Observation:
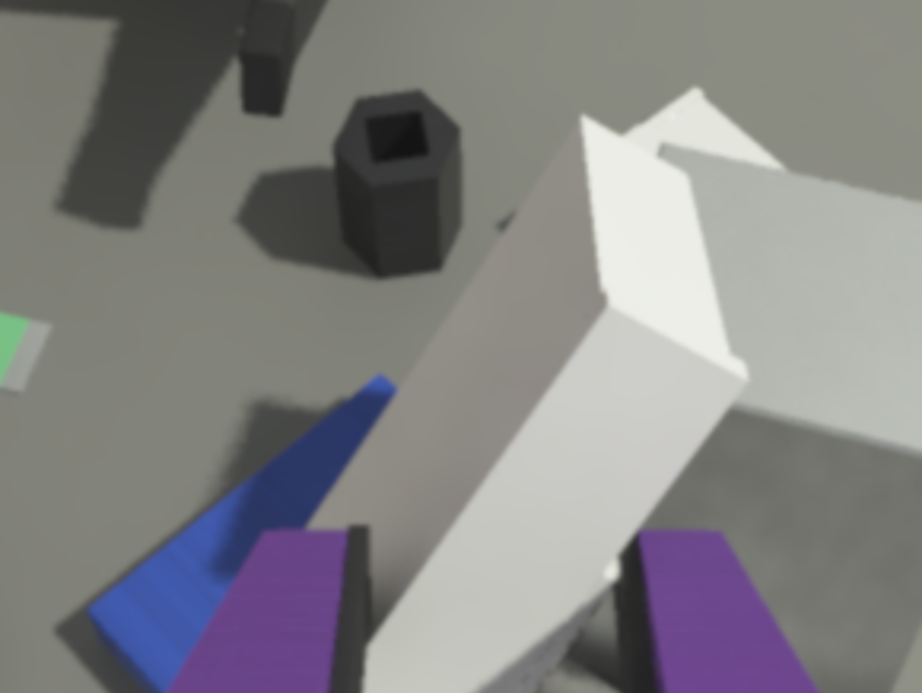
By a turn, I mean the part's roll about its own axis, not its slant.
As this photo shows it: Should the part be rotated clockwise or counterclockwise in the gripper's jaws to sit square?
Counterclockwise

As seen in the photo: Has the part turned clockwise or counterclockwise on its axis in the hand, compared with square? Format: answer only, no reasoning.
Clockwise

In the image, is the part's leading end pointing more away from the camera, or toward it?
Away

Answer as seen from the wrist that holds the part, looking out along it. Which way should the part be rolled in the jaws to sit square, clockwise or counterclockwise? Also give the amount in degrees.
Counterclockwise, 31 degrees

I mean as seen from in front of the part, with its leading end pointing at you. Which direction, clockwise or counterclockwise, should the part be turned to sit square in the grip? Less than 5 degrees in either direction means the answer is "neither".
Clockwise
